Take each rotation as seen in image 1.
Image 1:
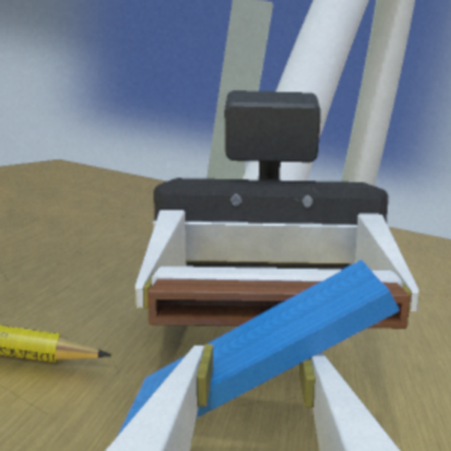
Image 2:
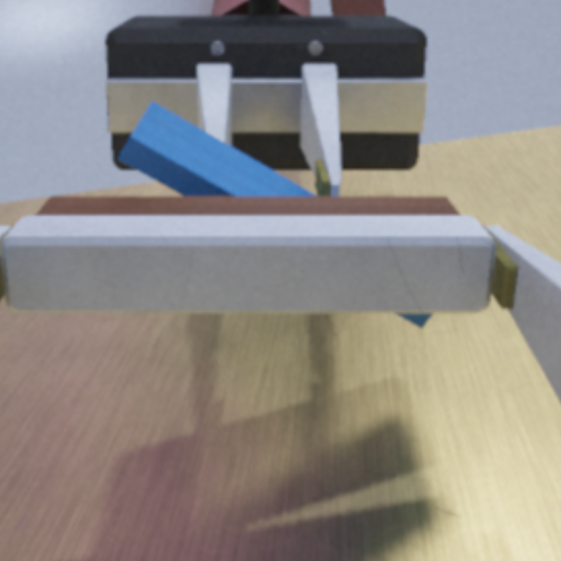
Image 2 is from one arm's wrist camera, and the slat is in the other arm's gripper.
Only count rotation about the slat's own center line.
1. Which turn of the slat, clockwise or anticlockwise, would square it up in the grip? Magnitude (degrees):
Clockwise, 31°
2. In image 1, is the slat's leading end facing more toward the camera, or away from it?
Away
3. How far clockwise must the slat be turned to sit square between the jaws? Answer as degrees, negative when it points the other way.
+31
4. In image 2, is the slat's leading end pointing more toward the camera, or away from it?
Toward
